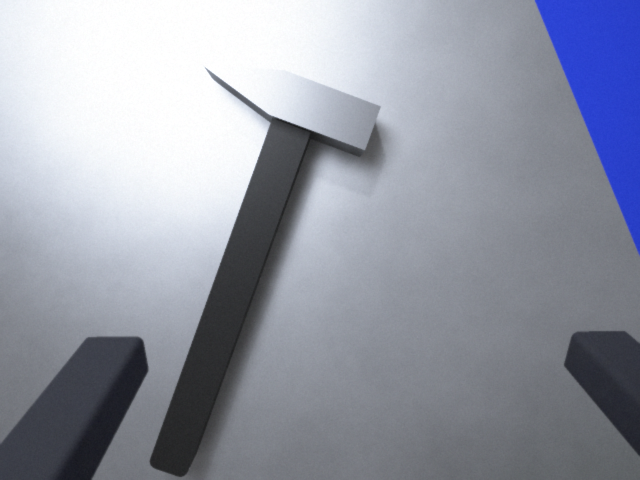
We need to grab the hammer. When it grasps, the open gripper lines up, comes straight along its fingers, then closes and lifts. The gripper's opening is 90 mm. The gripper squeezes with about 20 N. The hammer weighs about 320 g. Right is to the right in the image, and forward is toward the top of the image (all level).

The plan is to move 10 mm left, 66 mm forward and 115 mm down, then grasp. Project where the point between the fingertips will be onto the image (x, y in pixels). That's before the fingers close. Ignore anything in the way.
(311, 141)

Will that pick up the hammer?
No

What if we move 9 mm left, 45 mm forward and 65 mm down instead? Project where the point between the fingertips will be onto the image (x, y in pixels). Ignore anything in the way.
(315, 172)

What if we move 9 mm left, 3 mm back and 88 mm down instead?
(315, 294)
